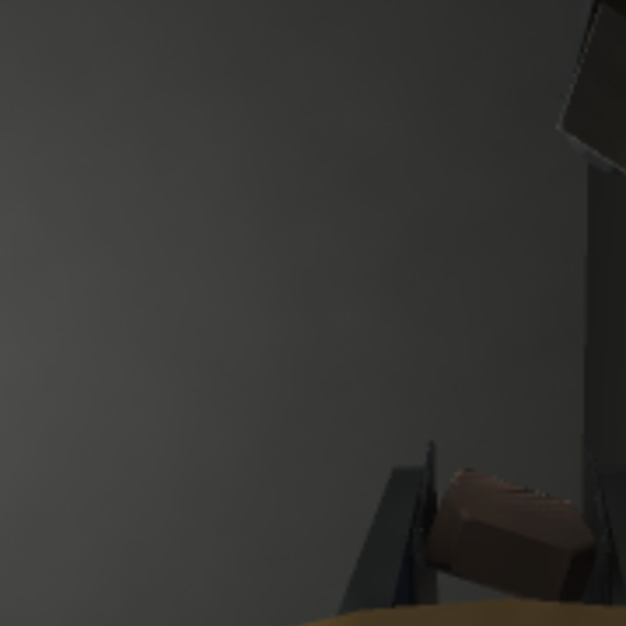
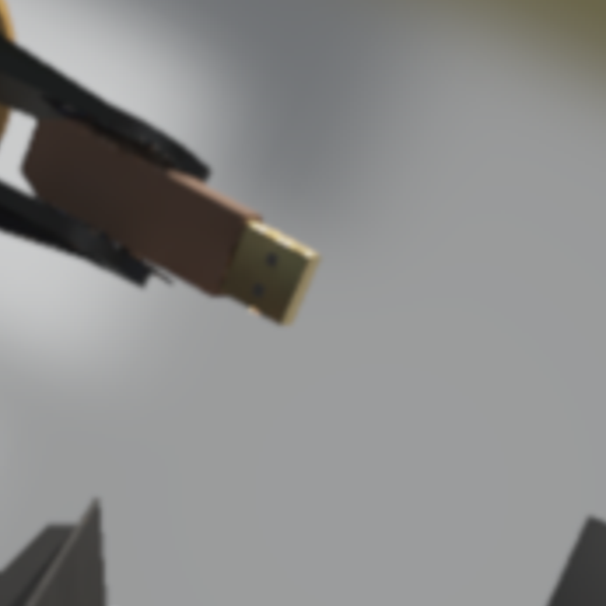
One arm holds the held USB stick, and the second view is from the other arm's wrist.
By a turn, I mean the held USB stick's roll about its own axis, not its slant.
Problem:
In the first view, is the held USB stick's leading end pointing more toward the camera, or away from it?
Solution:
Away
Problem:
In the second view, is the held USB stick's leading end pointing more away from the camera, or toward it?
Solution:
Toward
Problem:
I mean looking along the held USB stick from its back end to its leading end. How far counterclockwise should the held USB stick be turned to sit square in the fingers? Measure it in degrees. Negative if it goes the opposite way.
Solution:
19
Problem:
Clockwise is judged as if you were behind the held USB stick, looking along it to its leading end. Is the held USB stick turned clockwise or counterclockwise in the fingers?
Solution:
Clockwise
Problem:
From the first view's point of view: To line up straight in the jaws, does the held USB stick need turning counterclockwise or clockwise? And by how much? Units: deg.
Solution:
19° counterclockwise
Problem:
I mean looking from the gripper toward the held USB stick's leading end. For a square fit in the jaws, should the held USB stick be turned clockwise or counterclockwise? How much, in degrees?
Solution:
19° counterclockwise
